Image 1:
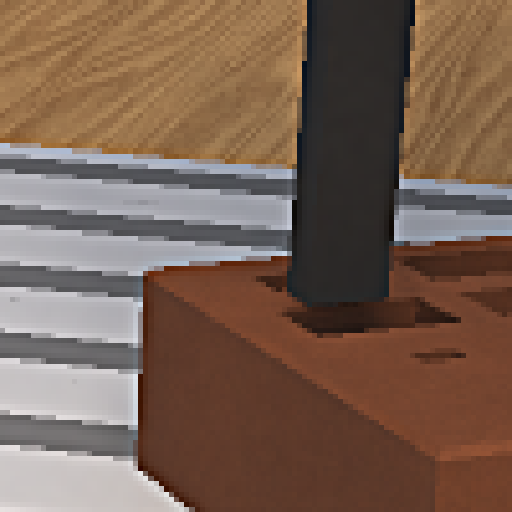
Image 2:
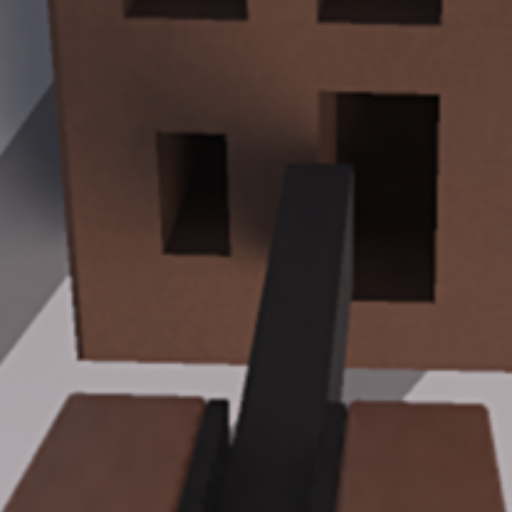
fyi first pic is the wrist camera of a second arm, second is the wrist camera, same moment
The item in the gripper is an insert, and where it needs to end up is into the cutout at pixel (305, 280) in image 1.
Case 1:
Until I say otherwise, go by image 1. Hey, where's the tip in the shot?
x=336, y=295

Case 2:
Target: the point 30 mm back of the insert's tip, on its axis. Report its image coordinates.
x=356, y=58

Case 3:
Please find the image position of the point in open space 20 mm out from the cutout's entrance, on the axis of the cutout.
x=315, y=128

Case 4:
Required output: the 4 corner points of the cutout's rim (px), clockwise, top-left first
x=253, y=277, x=333, y=269, x=357, y=282, x=276, y=291

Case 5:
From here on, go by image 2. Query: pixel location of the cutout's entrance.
x=193, y=195

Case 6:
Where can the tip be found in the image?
x=320, y=223

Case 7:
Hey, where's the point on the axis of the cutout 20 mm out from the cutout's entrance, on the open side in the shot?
x=164, y=277

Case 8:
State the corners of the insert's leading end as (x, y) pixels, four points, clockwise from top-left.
x=287, y=162, x=352, y=164, x=352, y=281, x=289, y=280

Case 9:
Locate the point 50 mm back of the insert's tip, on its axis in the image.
x=284, y=477

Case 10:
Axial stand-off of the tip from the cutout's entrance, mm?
1.4 mm

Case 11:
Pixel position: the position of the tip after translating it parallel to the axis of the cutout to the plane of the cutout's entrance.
x=321, y=217

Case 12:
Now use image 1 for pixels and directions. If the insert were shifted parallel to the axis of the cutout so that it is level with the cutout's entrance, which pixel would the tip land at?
x=336, y=306

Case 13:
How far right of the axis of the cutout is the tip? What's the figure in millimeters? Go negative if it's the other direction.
4.2

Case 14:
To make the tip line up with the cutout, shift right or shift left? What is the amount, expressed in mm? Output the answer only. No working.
left, 4.2 mm

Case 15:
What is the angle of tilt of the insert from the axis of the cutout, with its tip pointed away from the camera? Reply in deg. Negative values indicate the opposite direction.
1

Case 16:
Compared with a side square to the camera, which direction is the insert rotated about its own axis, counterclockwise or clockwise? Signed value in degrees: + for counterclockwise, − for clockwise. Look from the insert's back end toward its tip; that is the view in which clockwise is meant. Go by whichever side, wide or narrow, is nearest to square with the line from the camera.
30

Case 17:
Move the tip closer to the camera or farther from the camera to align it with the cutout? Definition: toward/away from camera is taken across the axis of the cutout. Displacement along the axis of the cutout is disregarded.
farther

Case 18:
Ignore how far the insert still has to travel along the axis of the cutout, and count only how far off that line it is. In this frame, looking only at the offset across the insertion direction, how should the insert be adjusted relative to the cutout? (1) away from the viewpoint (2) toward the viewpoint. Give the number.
1

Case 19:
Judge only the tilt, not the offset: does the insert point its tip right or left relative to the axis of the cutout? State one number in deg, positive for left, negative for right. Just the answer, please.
1
